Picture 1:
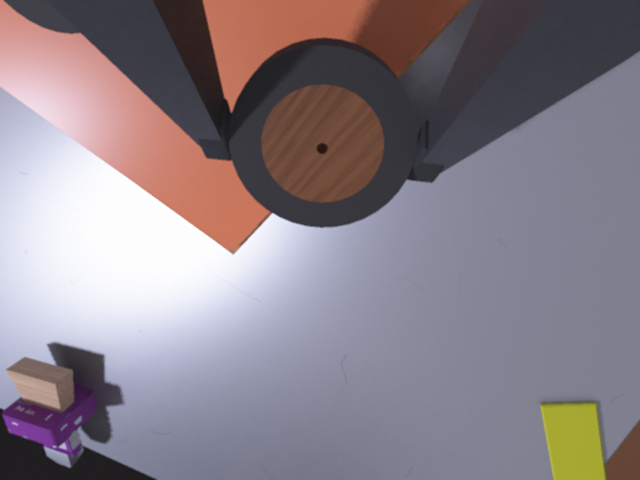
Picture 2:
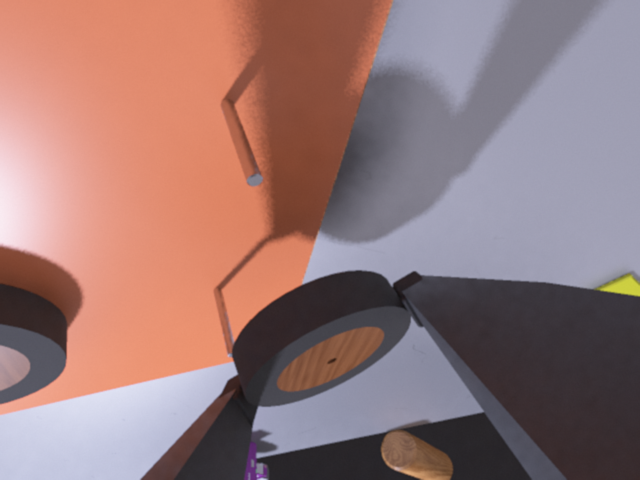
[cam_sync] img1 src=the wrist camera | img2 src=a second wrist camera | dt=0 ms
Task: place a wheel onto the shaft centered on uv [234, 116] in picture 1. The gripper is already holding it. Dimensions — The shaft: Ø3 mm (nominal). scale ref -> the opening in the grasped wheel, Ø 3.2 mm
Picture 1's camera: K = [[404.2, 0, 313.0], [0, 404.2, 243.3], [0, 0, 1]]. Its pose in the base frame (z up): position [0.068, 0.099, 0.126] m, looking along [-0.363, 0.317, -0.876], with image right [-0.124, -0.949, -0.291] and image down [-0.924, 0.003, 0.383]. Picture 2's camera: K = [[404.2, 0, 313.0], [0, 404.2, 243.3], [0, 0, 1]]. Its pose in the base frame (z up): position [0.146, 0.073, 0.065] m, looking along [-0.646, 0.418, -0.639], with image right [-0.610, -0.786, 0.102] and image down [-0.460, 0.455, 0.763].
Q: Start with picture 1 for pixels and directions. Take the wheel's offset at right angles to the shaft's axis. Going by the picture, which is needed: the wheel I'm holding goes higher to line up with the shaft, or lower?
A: higher

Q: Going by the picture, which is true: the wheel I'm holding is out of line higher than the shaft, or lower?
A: lower

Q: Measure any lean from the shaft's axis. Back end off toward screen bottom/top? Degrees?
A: Toward screen bottom, 2°

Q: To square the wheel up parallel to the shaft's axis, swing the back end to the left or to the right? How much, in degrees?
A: 5° left

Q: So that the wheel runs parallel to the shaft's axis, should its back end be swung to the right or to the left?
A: left
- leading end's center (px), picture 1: (323, 132)
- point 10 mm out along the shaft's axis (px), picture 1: (224, 125)
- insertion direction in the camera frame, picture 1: [0.12, -0.54, 0.84]
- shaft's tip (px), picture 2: (232, 355)
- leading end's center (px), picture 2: (314, 323)
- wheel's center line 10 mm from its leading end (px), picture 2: (327, 352)
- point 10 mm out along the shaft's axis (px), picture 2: (239, 385)
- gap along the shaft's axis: 0.27 cm
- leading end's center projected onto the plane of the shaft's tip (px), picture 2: (311, 316)
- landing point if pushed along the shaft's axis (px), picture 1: (324, 130)
